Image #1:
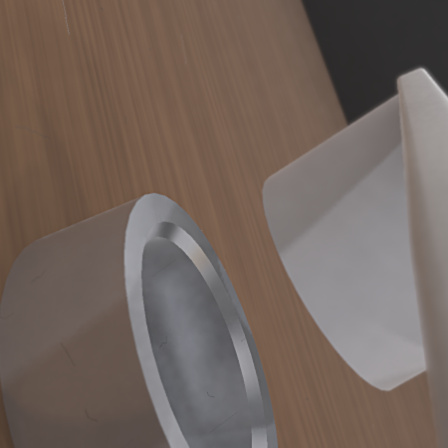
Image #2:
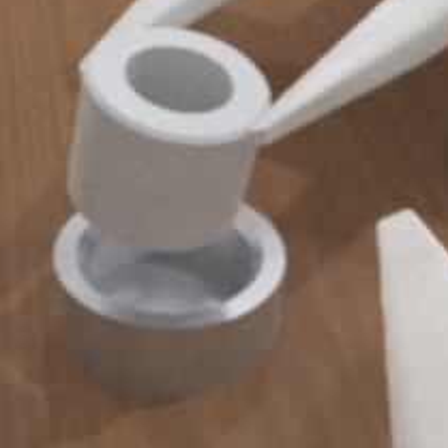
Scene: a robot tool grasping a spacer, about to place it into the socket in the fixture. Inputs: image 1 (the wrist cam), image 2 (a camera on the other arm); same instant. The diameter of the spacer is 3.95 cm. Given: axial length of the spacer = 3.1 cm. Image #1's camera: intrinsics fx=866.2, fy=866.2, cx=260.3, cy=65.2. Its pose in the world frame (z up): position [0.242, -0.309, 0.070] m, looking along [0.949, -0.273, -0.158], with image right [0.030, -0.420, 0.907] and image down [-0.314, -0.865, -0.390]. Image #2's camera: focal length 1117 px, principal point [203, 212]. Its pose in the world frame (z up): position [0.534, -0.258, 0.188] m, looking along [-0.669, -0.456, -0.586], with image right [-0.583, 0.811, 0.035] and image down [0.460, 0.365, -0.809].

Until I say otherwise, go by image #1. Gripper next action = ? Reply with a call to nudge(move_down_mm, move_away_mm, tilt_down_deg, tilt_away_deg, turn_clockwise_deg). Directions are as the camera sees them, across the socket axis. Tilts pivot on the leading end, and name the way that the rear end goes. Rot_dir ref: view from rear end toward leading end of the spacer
nudge(4.4, -5.8, 9, 6, 0)

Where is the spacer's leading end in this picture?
[331, 277]

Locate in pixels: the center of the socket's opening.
[209, 353]

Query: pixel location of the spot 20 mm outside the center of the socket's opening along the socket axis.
[321, 311]

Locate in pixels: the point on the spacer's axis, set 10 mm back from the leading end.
[381, 247]

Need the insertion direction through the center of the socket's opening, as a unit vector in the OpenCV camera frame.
[-0.91, 0.39, 0.16]

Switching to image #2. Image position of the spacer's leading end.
[154, 189]

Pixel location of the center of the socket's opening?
[169, 251]

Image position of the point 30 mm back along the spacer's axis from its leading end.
[178, 83]

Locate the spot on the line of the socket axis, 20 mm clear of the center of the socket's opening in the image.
[171, 183]

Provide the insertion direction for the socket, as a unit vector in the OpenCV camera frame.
[-0.03, 0.81, 0.59]

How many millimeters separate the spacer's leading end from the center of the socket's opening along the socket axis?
23 mm

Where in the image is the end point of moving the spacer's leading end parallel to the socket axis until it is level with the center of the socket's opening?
[153, 267]

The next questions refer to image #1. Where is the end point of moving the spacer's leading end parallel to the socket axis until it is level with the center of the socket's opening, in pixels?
[211, 324]

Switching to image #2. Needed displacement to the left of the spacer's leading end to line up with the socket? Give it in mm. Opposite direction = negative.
-4
